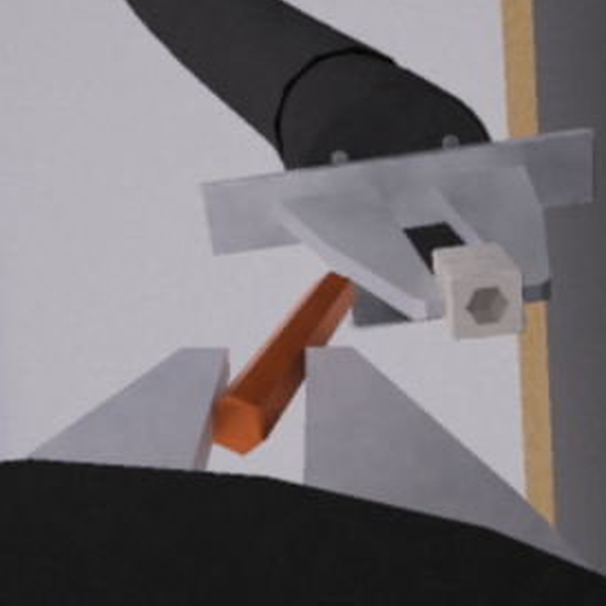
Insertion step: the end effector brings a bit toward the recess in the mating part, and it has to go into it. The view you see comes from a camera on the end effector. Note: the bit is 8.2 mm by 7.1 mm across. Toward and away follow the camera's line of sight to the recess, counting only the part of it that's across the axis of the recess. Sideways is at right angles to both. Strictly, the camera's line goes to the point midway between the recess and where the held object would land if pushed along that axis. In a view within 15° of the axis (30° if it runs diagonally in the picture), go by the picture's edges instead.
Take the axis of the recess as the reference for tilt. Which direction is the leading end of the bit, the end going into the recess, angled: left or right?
right

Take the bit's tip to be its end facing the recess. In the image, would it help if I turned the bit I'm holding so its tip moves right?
No

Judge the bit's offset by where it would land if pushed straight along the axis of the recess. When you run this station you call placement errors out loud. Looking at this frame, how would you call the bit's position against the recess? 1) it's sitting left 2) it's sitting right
1

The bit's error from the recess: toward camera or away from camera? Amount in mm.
Toward camera, 18.5 mm.

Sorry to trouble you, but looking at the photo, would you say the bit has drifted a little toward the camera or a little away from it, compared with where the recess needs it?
toward
